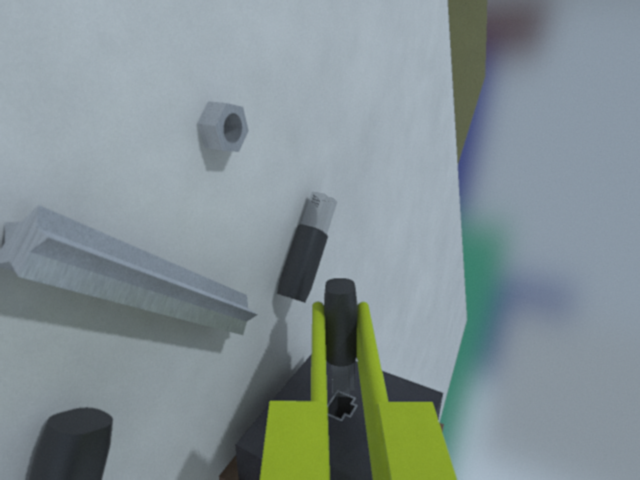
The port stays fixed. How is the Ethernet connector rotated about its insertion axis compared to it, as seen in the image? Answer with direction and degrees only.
counterclockwise 28.6 degrees
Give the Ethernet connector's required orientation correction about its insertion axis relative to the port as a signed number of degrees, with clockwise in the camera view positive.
28.6°
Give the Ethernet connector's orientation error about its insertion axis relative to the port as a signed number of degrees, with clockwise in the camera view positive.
-28.6°
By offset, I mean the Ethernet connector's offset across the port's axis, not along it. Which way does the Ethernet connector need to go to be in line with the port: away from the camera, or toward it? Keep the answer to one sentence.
It needs to go toward the camera.
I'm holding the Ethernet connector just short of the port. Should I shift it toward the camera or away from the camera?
I should shift it toward the camera.
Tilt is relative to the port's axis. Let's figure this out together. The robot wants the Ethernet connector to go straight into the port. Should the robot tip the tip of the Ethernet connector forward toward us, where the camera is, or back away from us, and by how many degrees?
Back away from us, 4.7 degrees.
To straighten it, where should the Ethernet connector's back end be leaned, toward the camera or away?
It should be leaned toward the camera.
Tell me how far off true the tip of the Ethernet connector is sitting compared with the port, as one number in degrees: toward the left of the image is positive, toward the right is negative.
-2.2°
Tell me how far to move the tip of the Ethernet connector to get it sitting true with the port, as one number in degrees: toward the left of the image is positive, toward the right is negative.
2.2°
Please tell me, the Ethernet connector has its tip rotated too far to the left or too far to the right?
Too far to the right.
